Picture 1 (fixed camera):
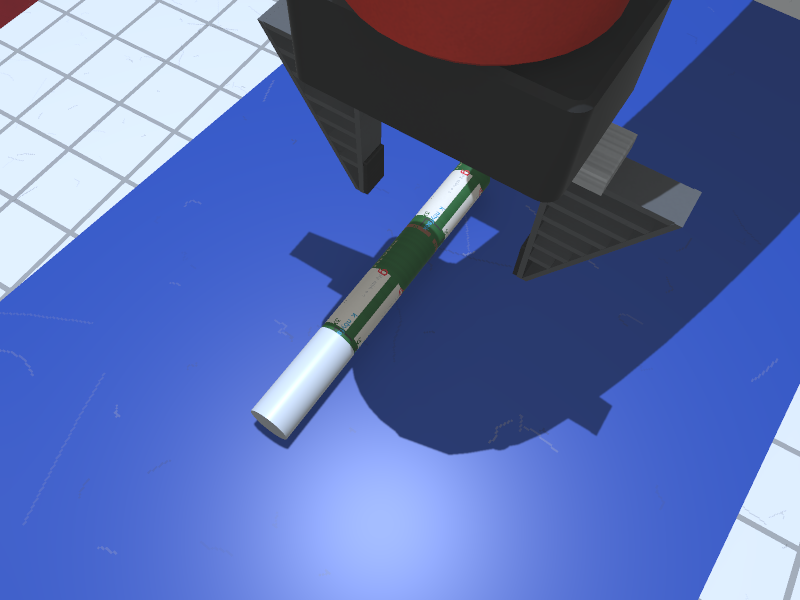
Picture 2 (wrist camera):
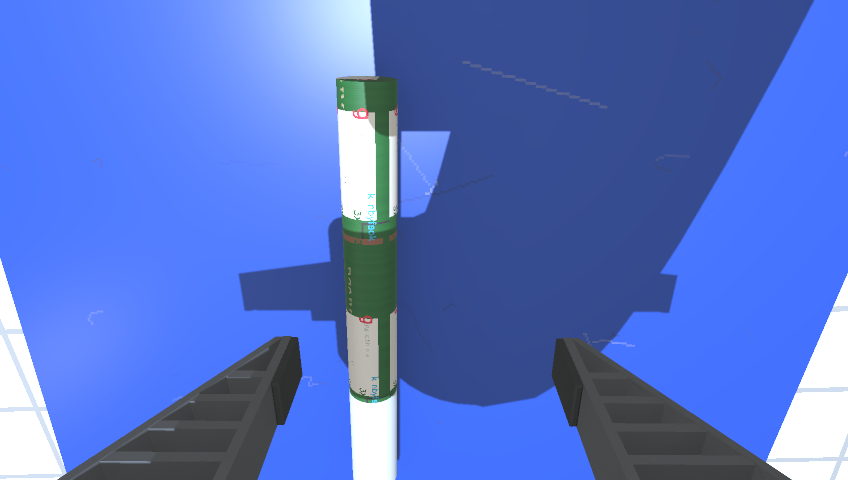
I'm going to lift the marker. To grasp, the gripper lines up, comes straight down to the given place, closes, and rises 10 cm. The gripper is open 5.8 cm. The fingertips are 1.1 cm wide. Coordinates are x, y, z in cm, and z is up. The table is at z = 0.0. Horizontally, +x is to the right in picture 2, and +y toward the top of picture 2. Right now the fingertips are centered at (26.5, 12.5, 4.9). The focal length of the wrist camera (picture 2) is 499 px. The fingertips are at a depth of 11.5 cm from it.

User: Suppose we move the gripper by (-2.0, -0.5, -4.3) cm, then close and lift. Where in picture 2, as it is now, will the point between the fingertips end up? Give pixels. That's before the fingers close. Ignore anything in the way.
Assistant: (363, 286)

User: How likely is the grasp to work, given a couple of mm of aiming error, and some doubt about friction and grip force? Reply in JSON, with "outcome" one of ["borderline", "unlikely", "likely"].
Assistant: {"outcome": "likely"}
